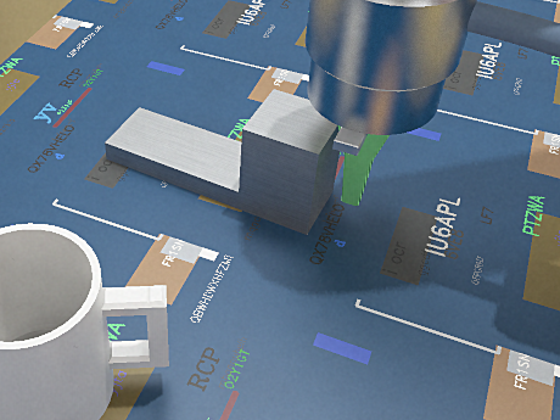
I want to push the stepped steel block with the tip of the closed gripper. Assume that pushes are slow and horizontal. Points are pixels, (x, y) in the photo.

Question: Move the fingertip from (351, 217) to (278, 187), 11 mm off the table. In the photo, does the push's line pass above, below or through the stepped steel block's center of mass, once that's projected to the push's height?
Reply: Through it

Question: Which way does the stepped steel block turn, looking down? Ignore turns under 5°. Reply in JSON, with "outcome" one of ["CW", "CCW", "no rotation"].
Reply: {"outcome": "no rotation"}
